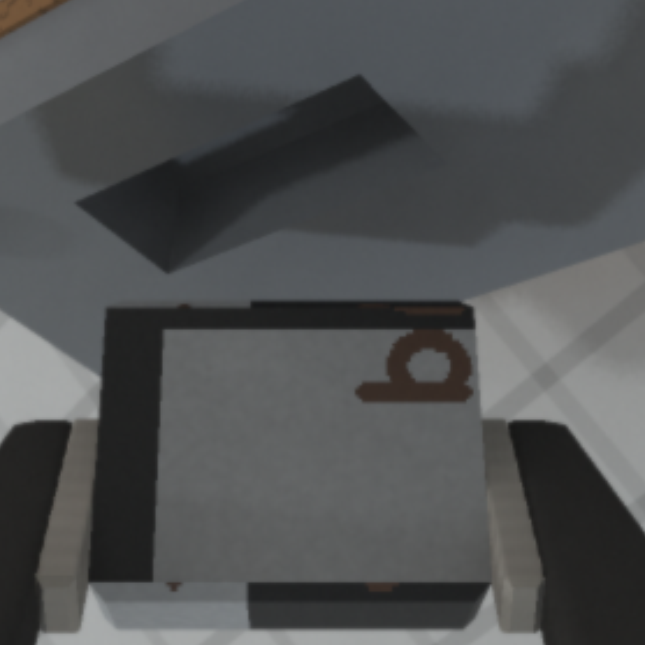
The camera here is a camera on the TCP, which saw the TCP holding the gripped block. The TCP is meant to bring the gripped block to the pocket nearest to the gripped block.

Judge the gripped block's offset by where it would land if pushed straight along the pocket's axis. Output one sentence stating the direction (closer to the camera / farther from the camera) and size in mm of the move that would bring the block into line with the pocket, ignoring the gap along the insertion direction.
Move it 3.9 mm closer to the camera.
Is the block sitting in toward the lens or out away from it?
out
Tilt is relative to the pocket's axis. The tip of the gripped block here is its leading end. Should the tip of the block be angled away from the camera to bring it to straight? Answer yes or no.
yes
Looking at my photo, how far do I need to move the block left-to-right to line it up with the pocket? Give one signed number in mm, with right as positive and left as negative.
-3.7 mm
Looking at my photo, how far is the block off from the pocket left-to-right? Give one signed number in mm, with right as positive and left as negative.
+3.7 mm
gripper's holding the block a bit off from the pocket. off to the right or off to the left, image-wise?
to the right
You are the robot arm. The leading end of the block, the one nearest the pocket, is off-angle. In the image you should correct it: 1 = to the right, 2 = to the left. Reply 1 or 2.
1
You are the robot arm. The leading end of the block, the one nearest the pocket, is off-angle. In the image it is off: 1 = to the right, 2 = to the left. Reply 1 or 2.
2
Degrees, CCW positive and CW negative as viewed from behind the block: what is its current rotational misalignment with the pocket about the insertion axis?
-37.8°
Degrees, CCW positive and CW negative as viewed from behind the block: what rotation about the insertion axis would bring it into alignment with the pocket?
37.8°
